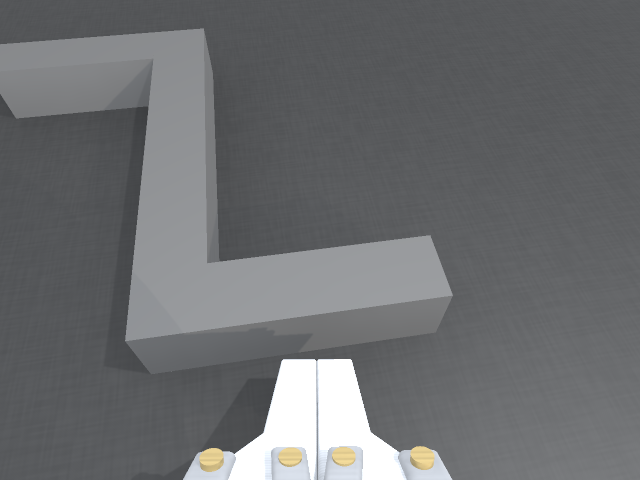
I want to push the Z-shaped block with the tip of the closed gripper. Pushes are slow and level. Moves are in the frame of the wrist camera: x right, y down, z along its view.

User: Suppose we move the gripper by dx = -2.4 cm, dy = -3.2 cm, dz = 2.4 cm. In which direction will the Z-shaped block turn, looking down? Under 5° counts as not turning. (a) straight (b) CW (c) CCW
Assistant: a

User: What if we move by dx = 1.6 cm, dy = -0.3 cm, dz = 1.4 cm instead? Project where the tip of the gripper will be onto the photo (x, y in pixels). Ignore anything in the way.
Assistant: (367, 367)

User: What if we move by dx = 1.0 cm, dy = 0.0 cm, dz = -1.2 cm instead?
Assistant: (354, 405)

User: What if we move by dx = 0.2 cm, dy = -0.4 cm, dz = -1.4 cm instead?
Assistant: (323, 393)

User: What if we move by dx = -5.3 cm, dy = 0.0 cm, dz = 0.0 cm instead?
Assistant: (127, 390)
